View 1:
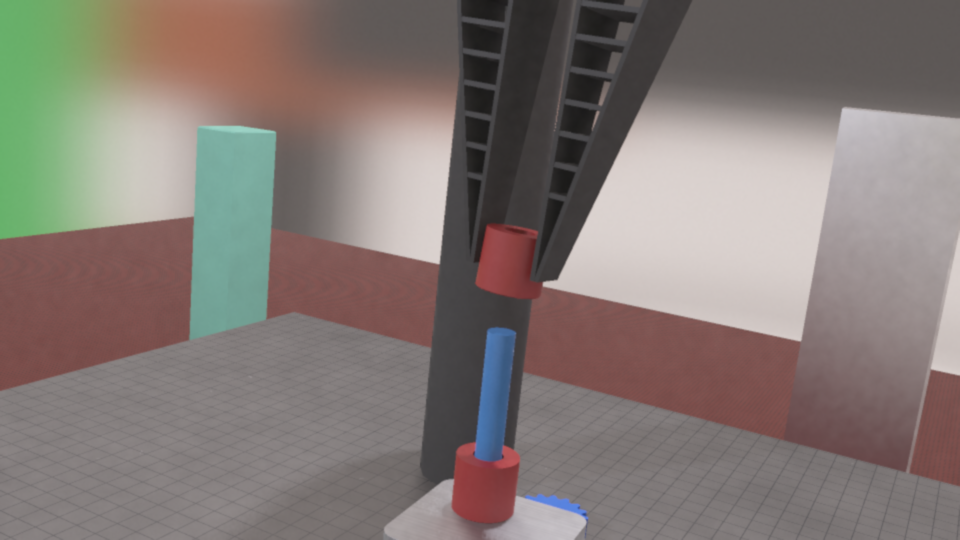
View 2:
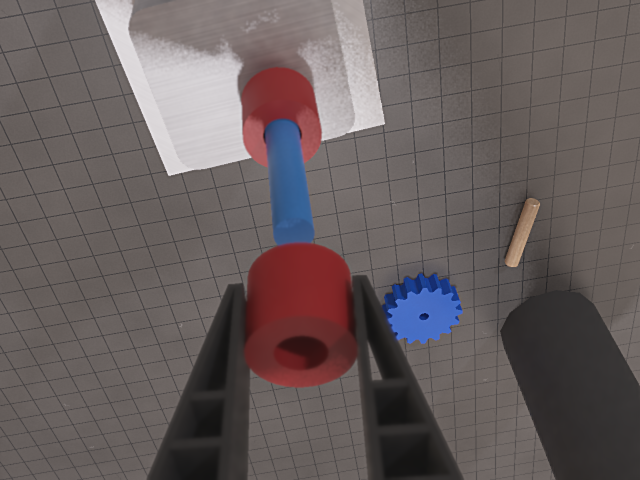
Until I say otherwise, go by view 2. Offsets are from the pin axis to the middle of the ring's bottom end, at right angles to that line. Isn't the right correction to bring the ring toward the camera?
Yes
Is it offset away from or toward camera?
Away
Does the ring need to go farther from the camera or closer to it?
Closer to the camera, by 1.1 mm.
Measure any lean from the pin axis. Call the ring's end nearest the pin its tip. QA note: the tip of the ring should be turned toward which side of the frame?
Left
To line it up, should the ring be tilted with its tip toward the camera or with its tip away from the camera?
Tilt it 4.2° with its tip away from the camera.
